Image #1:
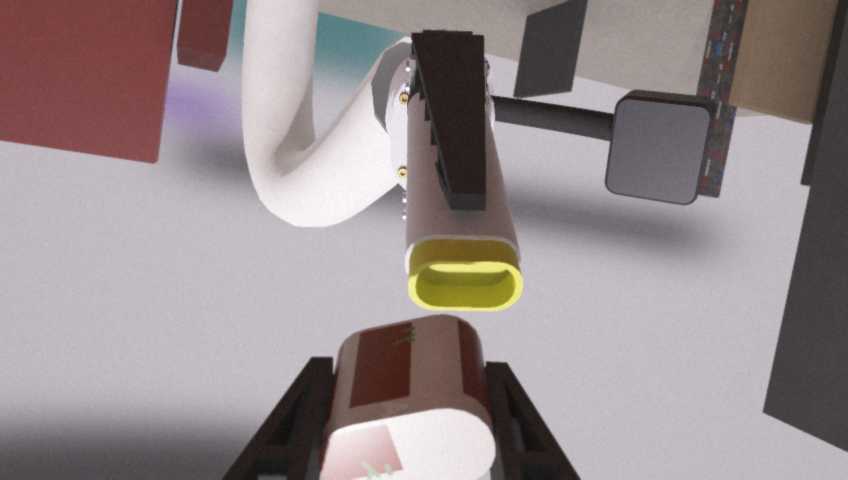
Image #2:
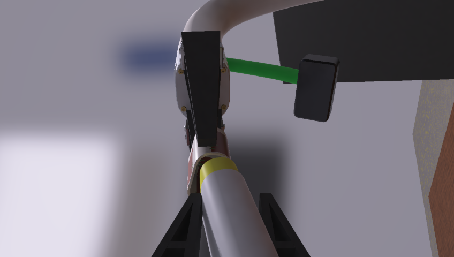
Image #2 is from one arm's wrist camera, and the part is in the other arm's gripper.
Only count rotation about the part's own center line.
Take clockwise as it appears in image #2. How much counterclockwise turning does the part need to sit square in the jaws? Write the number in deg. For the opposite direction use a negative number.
16
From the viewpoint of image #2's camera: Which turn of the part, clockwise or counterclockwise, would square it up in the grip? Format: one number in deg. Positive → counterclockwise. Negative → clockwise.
16
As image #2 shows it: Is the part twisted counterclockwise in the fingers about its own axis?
no
